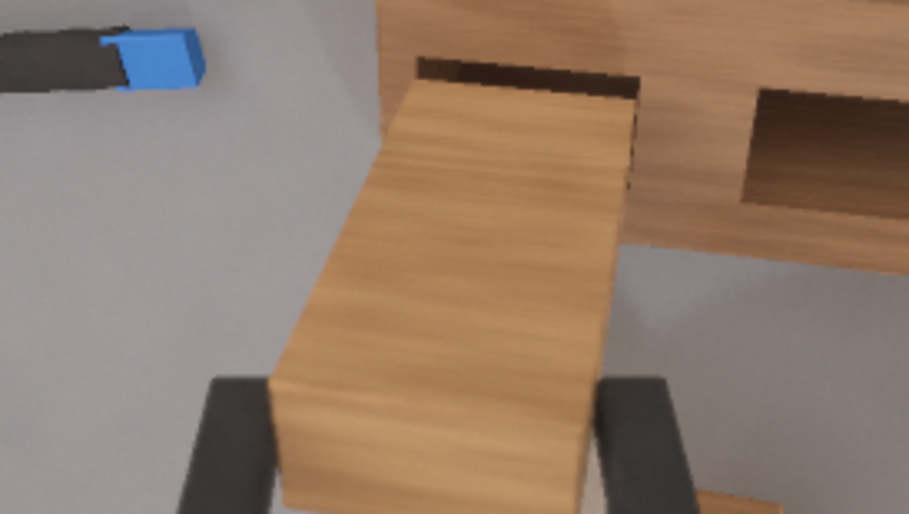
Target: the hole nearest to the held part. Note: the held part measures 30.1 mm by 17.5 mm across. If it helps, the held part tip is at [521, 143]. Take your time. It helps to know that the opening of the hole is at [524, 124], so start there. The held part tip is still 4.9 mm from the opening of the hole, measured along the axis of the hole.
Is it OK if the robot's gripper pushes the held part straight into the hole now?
Yes. It's lined up and straight, so push it straight in.
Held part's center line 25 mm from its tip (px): [490, 247]
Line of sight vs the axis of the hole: 31.0°
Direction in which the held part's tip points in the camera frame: [0.21, -0.56, 0.81]
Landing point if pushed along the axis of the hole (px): [526, 125]
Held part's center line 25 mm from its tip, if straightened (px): [490, 247]
